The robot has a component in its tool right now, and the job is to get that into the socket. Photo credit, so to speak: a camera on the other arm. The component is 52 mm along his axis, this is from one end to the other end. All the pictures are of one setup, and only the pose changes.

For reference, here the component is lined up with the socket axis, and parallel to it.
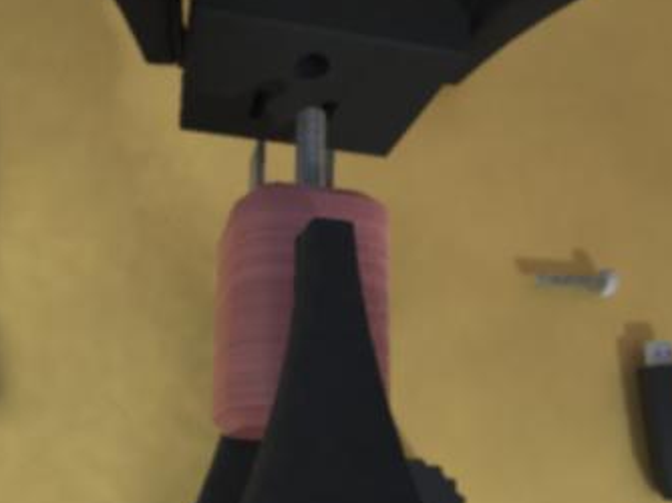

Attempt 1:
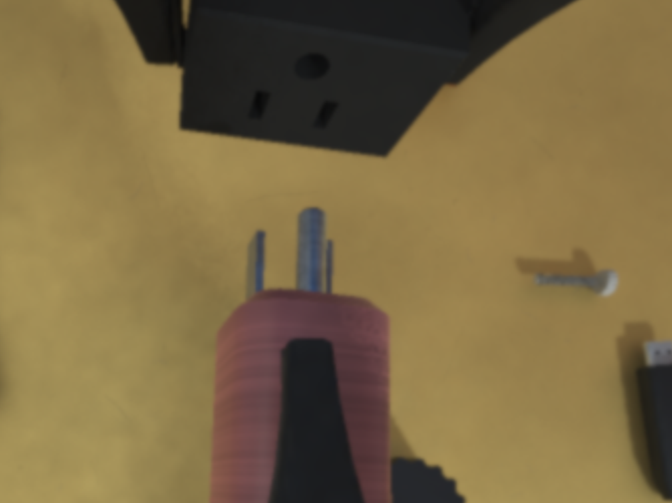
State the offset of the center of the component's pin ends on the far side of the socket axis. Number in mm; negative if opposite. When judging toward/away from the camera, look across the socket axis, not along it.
+2.5
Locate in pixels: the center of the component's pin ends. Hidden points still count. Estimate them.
(299,228)
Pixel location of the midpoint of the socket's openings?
(300,91)

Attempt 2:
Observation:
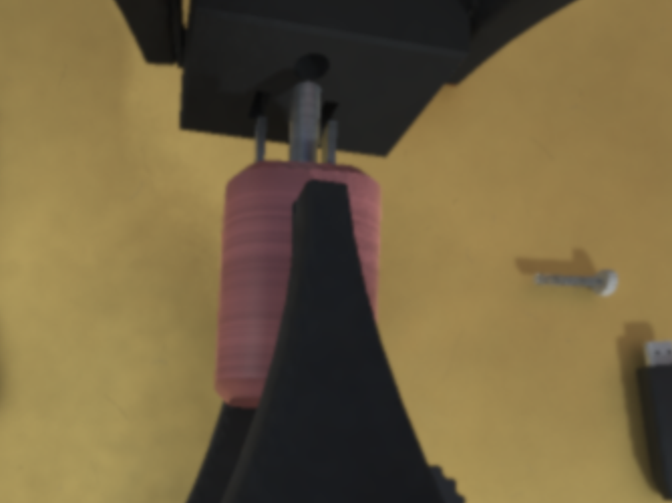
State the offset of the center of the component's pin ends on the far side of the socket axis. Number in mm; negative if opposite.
+0.3
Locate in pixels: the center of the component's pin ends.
(299,109)
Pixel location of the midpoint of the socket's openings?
(300,91)

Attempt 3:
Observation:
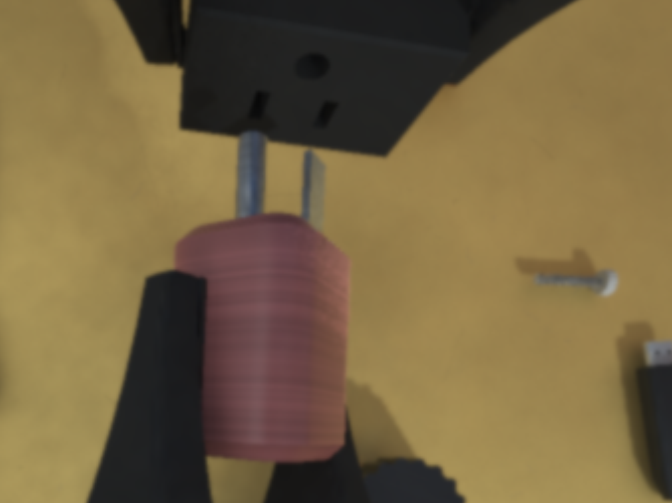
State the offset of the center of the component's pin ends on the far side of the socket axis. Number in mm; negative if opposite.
-1.4
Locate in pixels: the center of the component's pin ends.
(268,152)
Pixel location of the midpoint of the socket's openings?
(300,91)

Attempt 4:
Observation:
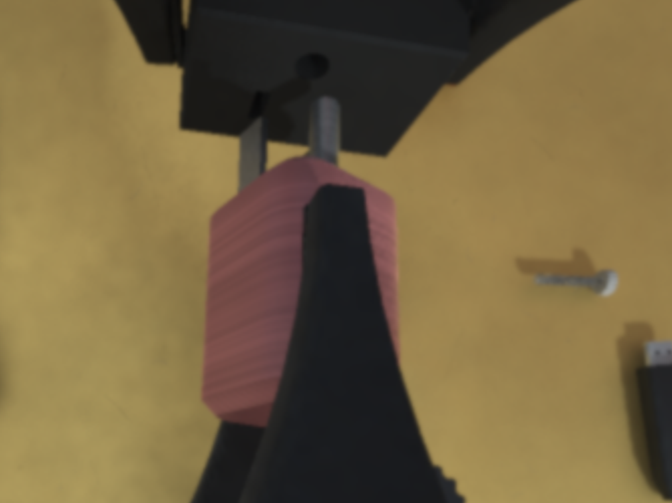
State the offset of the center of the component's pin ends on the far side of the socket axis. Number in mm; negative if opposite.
+0.4
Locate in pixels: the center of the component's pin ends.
(300,124)
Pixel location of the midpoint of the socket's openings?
(300,91)

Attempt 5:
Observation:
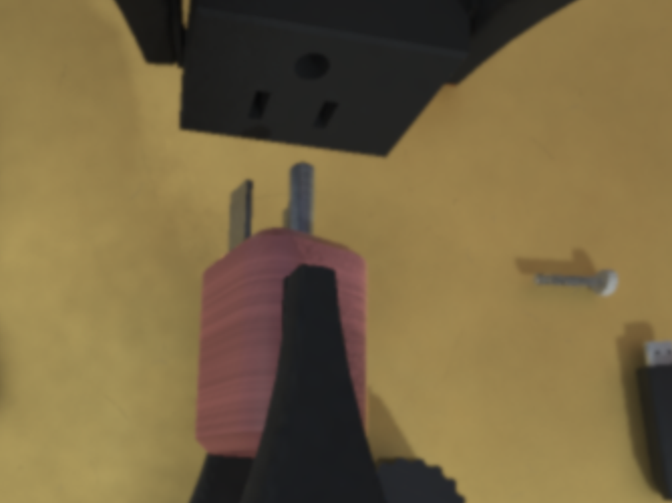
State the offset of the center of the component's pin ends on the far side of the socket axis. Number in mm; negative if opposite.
+10.2
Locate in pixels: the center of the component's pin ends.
(283,182)
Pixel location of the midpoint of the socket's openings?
(300,91)

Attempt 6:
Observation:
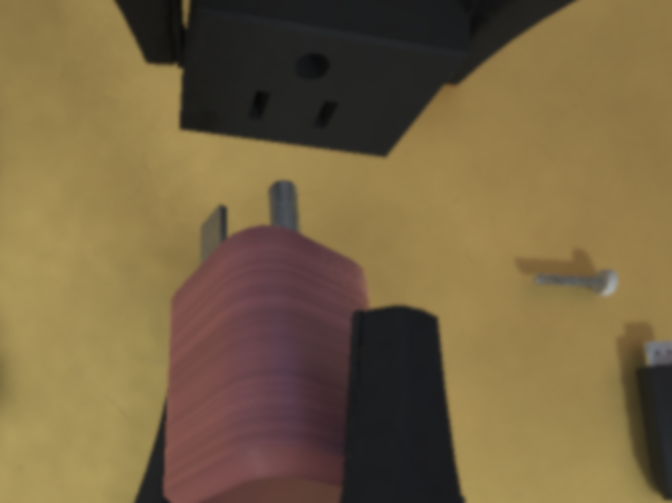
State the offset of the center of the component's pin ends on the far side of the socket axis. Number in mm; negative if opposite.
+0.5
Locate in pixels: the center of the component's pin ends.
(260,211)
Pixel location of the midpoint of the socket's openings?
(300,91)

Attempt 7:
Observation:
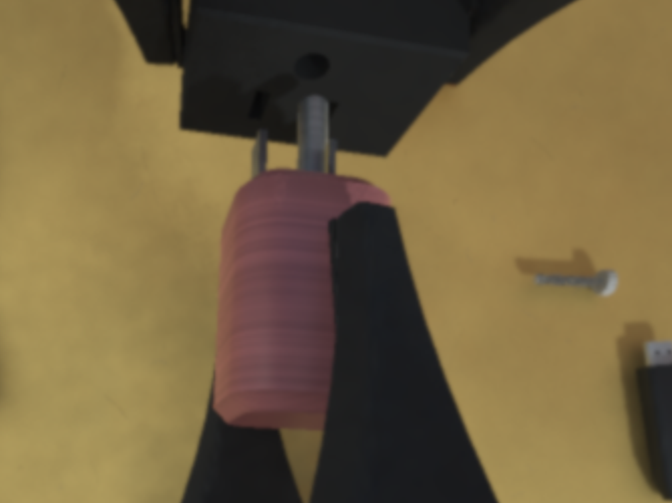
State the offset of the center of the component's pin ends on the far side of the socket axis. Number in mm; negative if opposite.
+0.1
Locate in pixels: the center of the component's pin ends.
(302,125)
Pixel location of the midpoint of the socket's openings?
(300,91)
